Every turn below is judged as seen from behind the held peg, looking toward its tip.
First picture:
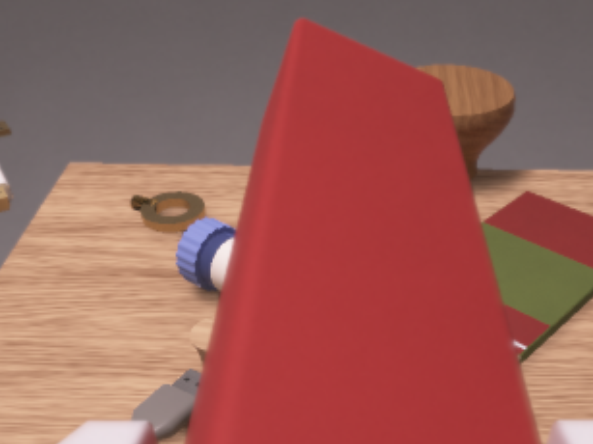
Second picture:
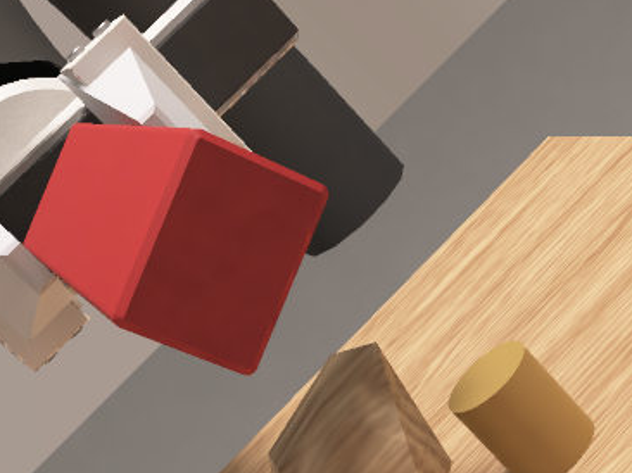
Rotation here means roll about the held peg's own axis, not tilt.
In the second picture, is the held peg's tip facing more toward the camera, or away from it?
Toward
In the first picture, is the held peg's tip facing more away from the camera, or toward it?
Away
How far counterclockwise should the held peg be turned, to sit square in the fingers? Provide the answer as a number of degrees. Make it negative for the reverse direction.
23
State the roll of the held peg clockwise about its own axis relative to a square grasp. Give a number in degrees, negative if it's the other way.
23
